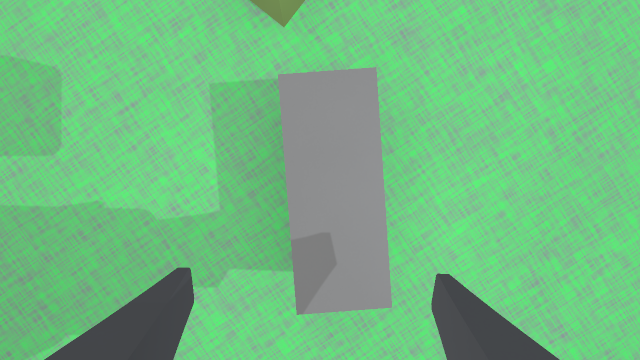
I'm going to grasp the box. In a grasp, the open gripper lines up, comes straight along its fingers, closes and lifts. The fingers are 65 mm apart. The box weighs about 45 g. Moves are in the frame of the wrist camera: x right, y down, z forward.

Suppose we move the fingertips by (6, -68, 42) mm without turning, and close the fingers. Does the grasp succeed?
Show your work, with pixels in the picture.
Open fingertips: (245, 73) and (418, 78)
Their height above the table: 51 mm
Way in: clear.
The fingers overlap it by 8 mm from their tips.
Width at the pads: 35 mm
Once gripped, the pads press on it head-on.
Weight: about 45 g
Center of mass: (332, 187)
The pads can hold that.
Answer: Yes.
